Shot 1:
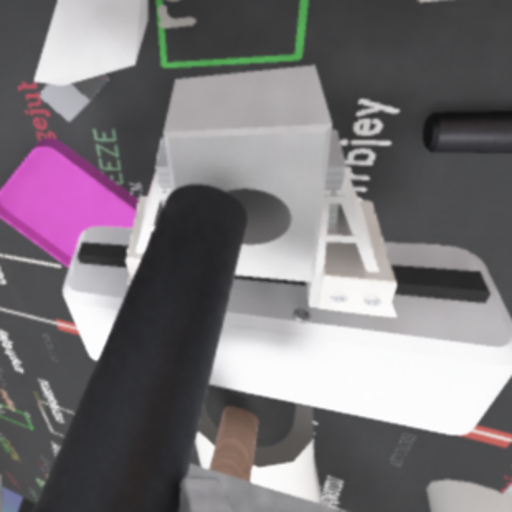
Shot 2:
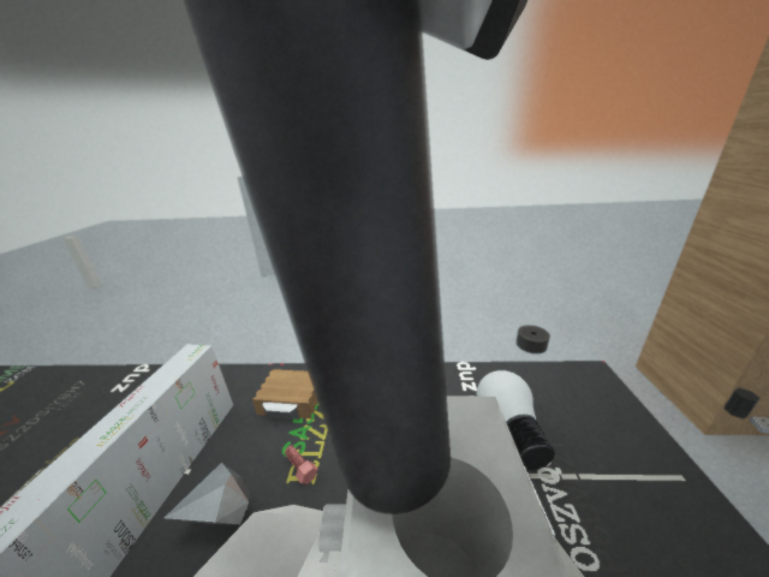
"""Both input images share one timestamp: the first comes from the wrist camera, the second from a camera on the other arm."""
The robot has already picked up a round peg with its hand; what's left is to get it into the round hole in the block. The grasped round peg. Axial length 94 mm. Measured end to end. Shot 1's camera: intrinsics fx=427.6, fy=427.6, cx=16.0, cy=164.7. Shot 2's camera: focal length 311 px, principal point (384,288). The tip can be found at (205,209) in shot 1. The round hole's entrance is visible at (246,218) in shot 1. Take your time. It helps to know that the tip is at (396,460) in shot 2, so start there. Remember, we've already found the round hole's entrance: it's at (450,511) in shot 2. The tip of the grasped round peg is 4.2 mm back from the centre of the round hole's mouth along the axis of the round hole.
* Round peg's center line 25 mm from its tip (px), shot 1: (182,280)
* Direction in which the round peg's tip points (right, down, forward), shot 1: [0.50, -0.60, 0.62]
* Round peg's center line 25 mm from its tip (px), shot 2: (377,359)
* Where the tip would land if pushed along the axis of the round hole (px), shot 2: (395,474)
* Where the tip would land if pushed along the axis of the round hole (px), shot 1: (206,198)

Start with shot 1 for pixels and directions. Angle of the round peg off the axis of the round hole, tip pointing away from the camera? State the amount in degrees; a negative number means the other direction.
-1

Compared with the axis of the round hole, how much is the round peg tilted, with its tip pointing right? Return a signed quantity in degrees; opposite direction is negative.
9

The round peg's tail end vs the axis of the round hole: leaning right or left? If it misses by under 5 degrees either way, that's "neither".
Left

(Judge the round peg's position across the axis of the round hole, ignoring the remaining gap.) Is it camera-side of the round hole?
Yes.

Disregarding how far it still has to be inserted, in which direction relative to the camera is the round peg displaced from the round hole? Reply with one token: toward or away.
toward

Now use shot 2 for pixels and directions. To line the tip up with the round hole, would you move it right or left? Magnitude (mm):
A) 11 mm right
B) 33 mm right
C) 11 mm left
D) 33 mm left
A

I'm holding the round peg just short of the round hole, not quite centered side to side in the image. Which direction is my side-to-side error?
Leftward.
